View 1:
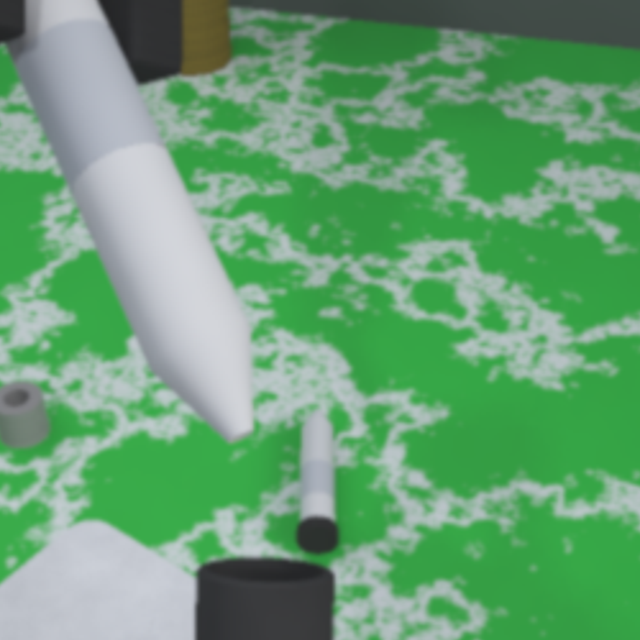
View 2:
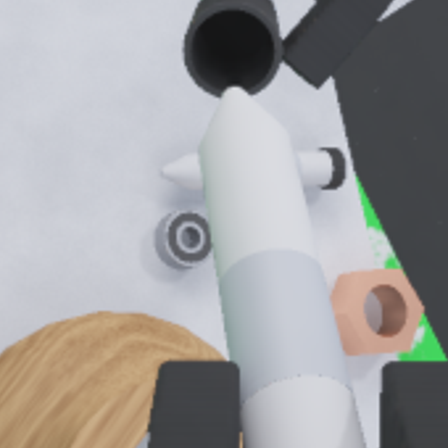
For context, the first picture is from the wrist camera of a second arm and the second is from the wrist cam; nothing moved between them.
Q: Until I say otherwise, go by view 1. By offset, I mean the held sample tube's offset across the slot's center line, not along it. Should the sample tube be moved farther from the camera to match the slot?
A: No
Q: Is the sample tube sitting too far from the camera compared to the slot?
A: Yes
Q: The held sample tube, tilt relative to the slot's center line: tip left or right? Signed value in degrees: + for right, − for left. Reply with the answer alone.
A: 25.8
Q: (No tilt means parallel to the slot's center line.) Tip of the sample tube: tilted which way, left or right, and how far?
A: 25.8° to the right
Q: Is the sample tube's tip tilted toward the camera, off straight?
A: Yes.
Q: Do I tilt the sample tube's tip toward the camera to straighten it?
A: No.
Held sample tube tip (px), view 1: (241, 436)
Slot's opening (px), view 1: (265, 569)
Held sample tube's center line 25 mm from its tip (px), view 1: (160, 261)
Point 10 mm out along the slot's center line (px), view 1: (267, 487)
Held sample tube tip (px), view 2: (233, 95)
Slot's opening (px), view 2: (232, 51)
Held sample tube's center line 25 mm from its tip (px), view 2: (257, 212)
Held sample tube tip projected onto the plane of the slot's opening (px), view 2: (235, 77)
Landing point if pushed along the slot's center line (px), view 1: (237, 564)
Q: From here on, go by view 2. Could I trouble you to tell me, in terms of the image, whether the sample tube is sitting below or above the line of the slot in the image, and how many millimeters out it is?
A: Below, 4.4 mm
